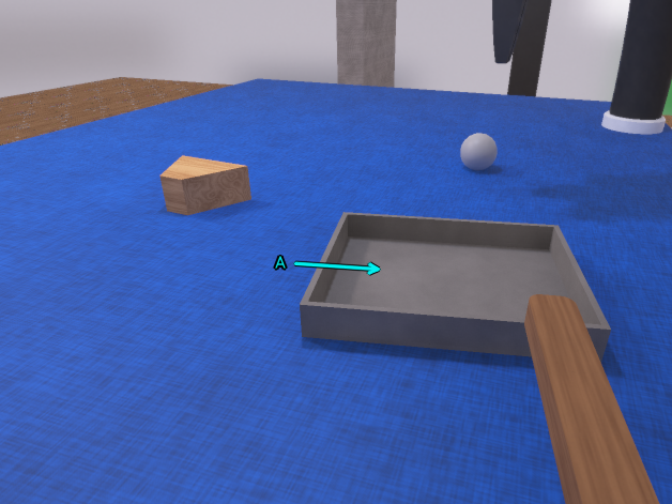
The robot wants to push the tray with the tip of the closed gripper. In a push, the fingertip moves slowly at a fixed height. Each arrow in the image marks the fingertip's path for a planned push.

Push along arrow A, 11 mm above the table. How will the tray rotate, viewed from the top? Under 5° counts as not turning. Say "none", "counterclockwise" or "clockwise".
none
